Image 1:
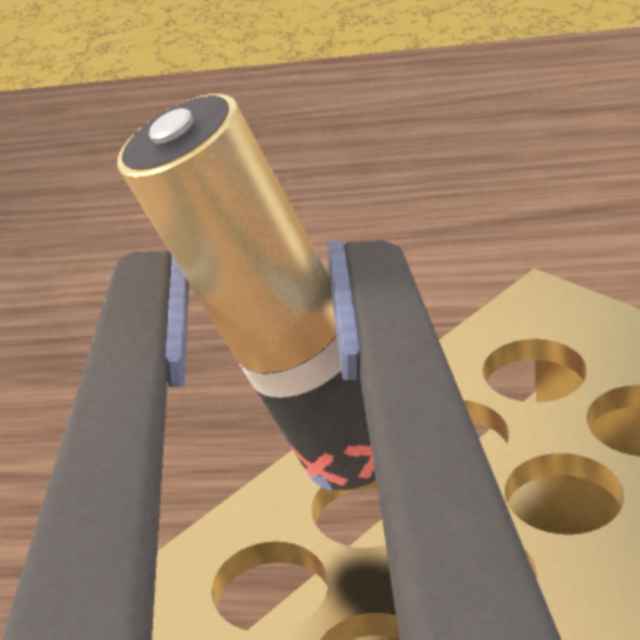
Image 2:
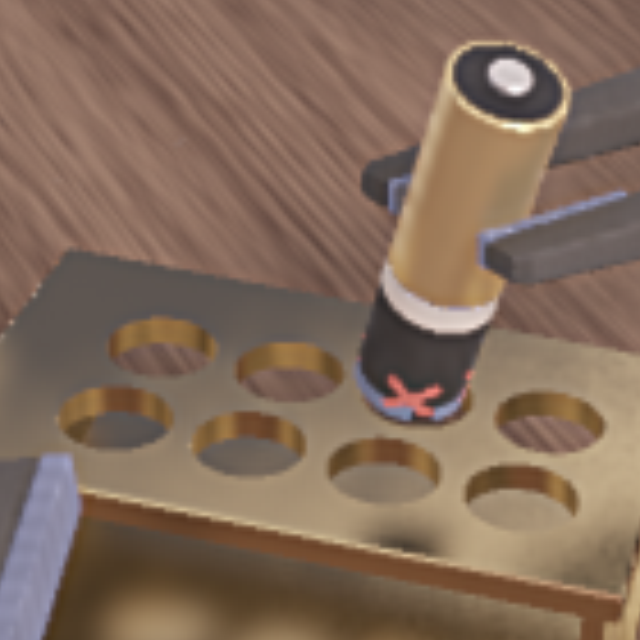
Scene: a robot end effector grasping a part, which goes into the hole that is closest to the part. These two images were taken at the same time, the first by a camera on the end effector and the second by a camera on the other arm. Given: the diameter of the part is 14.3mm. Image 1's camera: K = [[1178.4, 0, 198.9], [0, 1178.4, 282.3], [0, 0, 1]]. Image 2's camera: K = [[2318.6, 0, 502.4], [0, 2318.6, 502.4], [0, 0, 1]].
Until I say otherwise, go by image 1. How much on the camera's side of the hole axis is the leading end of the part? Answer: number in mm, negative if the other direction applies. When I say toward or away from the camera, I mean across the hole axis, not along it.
2.9

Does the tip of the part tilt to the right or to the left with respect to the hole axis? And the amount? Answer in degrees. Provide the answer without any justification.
Right, 17 deg

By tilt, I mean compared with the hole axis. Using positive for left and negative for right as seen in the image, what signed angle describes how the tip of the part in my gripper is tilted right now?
-17°

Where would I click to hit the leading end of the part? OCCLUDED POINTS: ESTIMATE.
x=358, y=449

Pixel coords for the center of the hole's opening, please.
x=366, y=505

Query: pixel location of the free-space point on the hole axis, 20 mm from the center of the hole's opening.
x=351, y=392

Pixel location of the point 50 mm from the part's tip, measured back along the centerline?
x=174, y=131

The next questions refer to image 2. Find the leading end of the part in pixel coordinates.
x=409, y=380

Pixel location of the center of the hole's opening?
x=384, y=470

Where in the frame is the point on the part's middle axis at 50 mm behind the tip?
x=508, y=82

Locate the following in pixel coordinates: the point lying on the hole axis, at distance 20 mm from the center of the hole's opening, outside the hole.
x=392, y=339

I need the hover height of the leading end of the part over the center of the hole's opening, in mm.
13.0 mm

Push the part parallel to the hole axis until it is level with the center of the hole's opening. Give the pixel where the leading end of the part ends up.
x=403, y=464

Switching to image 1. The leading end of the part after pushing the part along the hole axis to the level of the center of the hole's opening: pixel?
x=368, y=521

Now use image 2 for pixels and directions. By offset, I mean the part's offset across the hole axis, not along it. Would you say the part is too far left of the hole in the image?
No

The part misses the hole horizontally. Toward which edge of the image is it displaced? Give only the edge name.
right
